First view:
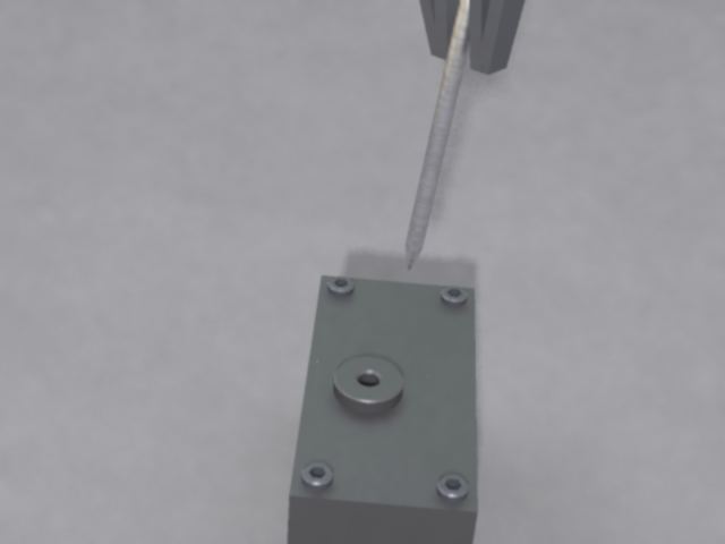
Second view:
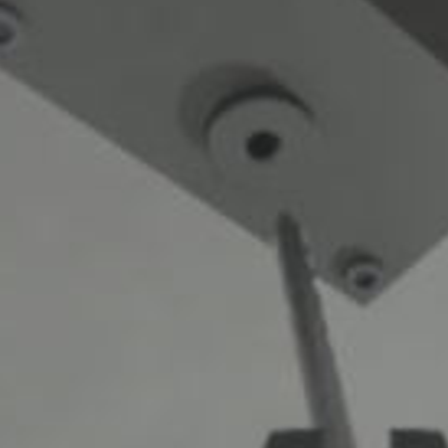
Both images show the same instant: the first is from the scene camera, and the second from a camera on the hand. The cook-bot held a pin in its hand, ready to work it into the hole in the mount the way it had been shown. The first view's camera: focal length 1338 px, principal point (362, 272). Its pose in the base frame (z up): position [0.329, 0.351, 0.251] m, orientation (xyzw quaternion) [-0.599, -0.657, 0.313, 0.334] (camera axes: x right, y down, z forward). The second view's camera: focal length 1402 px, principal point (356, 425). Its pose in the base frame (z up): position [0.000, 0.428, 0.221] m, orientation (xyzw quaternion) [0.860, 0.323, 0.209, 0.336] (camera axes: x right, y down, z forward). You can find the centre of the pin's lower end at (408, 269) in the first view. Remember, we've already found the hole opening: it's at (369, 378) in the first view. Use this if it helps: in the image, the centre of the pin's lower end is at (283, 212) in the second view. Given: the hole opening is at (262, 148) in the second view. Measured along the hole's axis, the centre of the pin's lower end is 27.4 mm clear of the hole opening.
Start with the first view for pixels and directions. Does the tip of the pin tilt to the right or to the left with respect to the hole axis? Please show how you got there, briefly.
Tip at (408, 269)
50 mm back along its center line: (455, 63)
If it were straight, that would be at (429, 68)
The difference has a component of 25.9 px to the right
At about 4.91 px/mm, that's 25.9 / 4.91 = 5.3 mm
Its tail end leans asin(5.3 / 50) = 6° that way, so its tip points to the left
Answer: Left

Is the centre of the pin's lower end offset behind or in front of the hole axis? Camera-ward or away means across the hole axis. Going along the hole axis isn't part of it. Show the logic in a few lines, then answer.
The first view: tip at (408, 269), hole at (369, 378)
The second view: tip at (283, 212), hole at (262, 148)
Let g be the gap along the axis, d the offset away from the first view's camera, and s the offset to the right in the first view
s ≈ 6.7 mm
In the first view it looks 24.9 mm out along the axis: 0.77 g + 0.64 d - 0.01 s = 24.9
In the second view it looks 8.3 mm out along the axis: 0.57 g - 0.63 d - 0.52 s = 8.3
Solving: g = 27.4 mm, d = 6.1 mm
Answer: Behind

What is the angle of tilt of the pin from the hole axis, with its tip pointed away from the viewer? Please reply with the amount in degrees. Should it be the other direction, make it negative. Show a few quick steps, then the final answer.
Tip at (408, 269)
50 mm back along its center line: (455, 63)
If it were straight, that would be at (429, 68)
The difference has a component of 10.1 px away from the viewer
At about 2.22 px/mm, that's 10.1 / 2.22 = 4.5 mm
Its tail end leans asin(4.5 / 50) = 5° that way, so its tip points toward the viewer
Answer: -5
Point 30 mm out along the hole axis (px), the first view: (378, 273)
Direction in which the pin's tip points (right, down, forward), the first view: [-0.17, 0.85, 0.50]
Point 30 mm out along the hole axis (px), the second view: (284, 280)
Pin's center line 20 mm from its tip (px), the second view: (302, 297)
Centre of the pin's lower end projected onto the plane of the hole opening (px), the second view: (262, 93)
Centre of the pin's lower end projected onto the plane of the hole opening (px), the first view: (399, 364)
